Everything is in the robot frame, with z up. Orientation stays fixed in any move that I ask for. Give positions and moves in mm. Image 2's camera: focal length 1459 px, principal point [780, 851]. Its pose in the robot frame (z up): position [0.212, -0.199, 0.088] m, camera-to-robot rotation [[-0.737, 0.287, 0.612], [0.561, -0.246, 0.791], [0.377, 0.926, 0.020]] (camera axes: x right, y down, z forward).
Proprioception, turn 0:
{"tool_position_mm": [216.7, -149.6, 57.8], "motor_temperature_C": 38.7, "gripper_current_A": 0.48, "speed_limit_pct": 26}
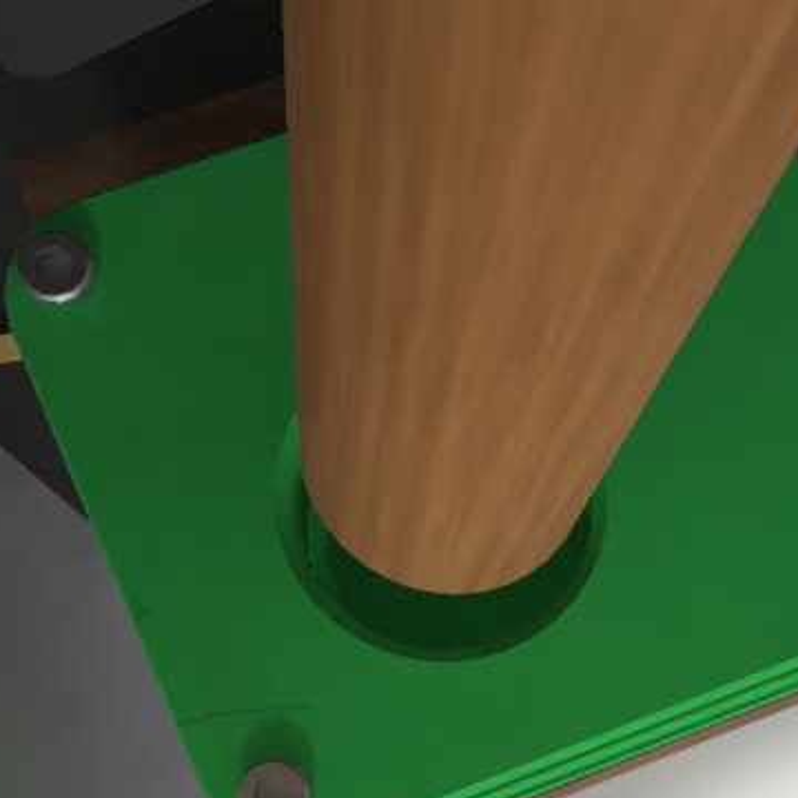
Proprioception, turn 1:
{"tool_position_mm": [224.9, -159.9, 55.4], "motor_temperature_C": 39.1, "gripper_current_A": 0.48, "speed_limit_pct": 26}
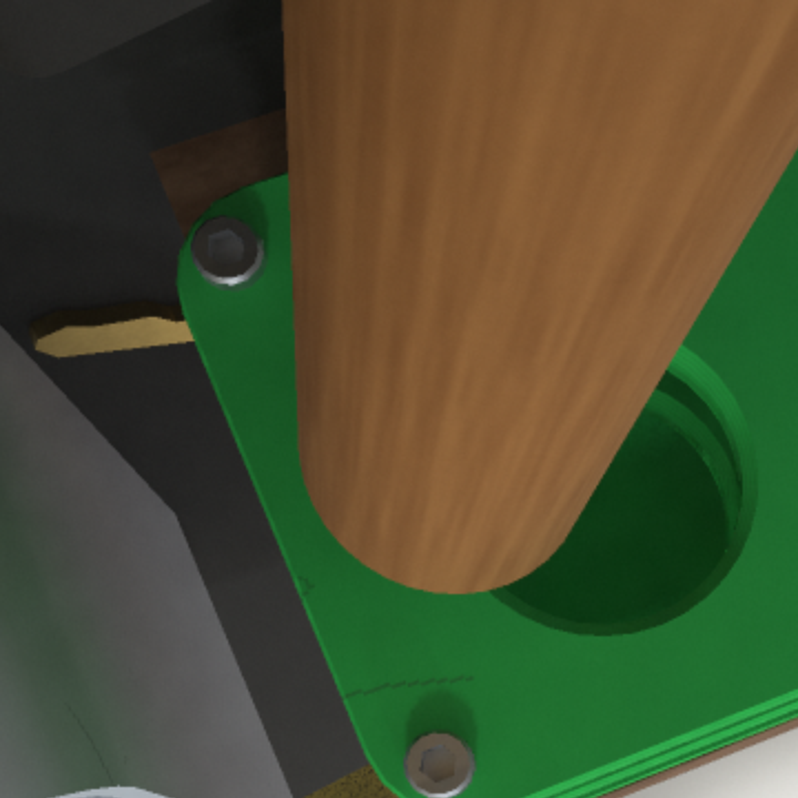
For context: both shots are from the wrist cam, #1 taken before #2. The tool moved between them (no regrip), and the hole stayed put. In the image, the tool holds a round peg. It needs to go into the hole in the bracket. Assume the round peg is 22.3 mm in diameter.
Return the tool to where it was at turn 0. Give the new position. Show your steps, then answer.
Now at [224.9, -159.9, 55.4]
Move by [-8.2, 10.3, 2.4]
x: 224.9 - 8.2 = 216.7
y: -159.9 + 10.3 = -149.6
z: 55.4 + 2.4 = 57.8
Final answer: [216.7, -149.6, 57.8]
